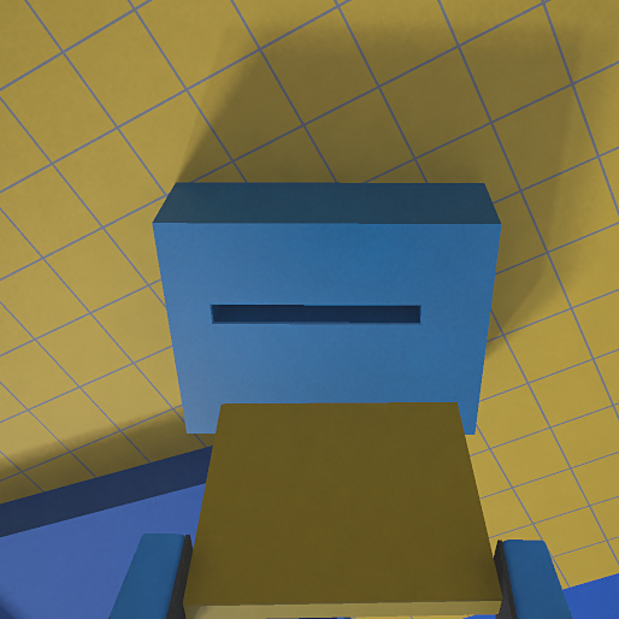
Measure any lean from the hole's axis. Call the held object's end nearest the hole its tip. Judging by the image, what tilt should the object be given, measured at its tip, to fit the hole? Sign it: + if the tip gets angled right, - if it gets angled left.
2°
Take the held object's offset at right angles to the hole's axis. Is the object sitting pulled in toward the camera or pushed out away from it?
Pushed out away from the camera, 5.3 mm.
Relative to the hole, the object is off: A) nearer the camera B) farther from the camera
B
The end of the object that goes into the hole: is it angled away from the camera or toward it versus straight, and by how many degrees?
Toward the camera, 2°
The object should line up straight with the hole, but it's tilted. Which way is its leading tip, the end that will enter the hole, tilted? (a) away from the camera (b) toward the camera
b
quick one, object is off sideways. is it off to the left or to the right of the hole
to the right
